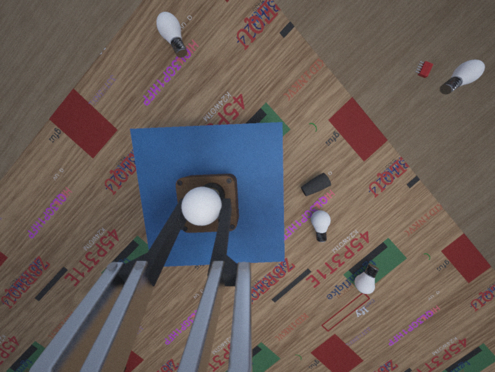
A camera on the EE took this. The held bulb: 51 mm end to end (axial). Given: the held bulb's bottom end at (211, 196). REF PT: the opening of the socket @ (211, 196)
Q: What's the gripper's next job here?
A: Shift the held bulb 2 mm to the left and 1 mm toward the bottom of the picture. Then push it straight in.

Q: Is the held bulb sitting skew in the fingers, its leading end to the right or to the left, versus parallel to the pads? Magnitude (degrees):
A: 2.3° left
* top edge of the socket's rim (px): (210, 187)
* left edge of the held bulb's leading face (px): (203, 196)
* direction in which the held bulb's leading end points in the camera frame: [-0.04, -0.16, 0.99]
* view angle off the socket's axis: 18.3°
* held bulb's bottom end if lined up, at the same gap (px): (209, 197)
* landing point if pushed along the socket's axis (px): (213, 194)
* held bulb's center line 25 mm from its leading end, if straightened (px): (204, 202)
